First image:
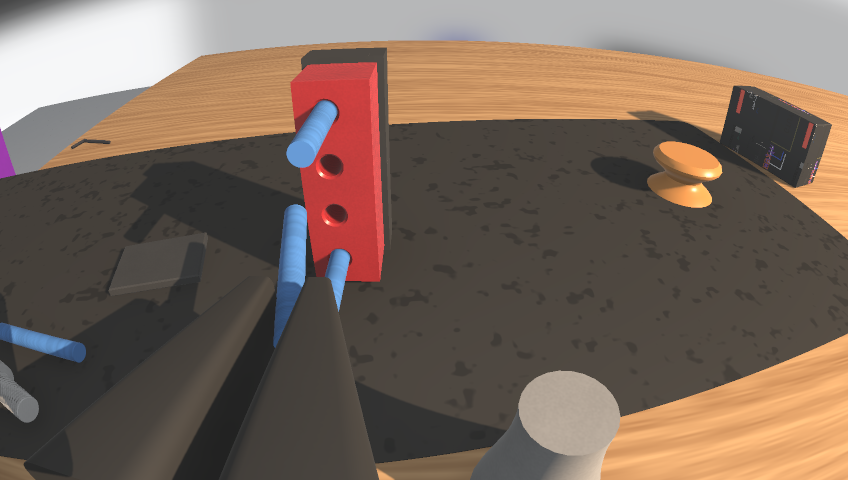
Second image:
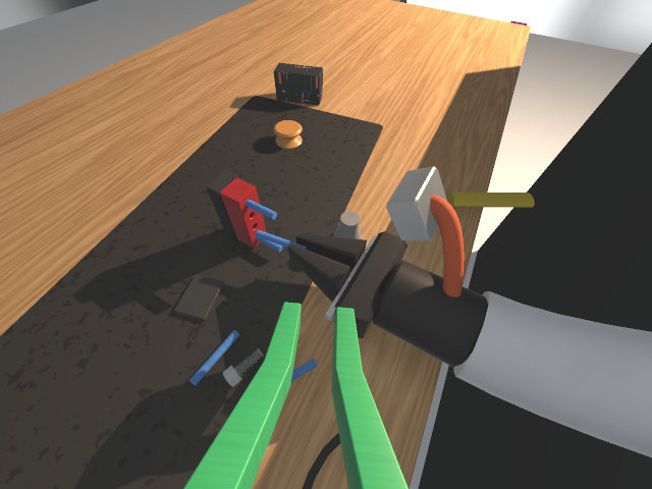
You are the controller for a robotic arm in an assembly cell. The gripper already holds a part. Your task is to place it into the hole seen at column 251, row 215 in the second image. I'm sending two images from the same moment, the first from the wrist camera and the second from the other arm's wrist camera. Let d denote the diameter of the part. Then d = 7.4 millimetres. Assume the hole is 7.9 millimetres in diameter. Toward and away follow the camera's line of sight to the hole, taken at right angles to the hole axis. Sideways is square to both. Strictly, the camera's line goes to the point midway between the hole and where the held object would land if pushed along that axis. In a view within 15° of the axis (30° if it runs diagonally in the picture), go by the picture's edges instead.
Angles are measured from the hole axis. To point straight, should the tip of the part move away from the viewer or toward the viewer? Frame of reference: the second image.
away
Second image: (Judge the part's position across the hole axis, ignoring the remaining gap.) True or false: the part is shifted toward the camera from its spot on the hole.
False
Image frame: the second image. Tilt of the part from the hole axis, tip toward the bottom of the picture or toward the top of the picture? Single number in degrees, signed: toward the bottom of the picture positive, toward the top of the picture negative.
8
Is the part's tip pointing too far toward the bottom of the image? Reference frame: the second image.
Yes
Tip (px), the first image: (295, 214)
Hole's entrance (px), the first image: (329, 166)
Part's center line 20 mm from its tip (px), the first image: (293, 252)
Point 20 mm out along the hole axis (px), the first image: (317, 195)
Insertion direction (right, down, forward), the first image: [0.00, -0.56, 0.83]
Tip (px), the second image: (257, 233)
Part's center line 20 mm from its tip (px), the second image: (274, 239)
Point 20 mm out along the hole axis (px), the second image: (267, 223)
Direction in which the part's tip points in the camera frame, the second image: [-0.94, -0.33, 0.13]
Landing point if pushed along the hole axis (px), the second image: (247, 228)
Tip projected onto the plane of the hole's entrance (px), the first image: (304, 194)
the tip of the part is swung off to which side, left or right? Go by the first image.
left
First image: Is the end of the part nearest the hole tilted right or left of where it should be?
left
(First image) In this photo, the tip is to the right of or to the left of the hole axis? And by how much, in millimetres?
4.1 mm left
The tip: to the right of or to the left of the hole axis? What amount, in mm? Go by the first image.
4.1 mm left
